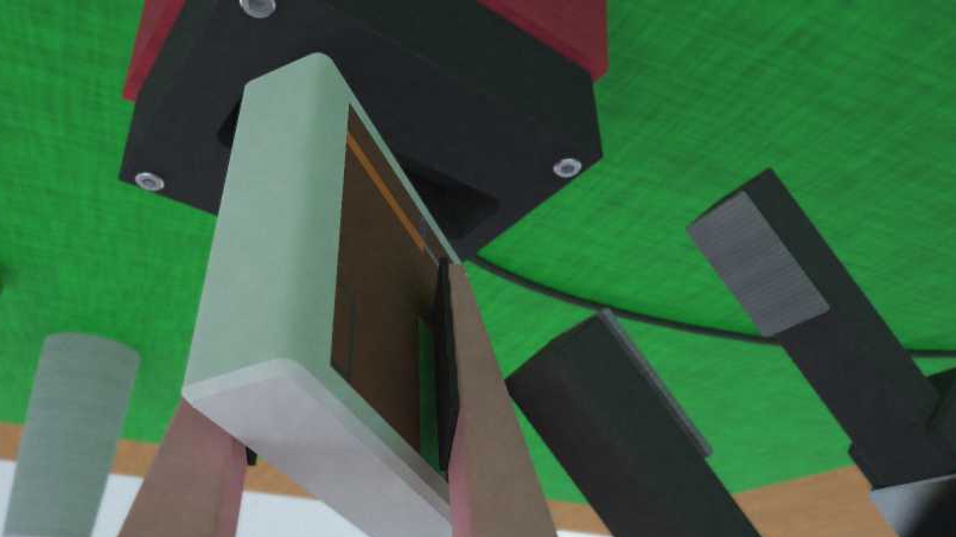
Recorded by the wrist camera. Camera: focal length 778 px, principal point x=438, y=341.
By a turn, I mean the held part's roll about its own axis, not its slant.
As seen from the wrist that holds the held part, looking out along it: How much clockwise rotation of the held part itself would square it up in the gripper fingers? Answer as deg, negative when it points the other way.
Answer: 30.8
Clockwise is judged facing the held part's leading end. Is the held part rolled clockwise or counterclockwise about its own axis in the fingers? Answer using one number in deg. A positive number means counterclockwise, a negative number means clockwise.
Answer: -30.8
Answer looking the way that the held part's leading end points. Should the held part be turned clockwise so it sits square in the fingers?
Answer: yes
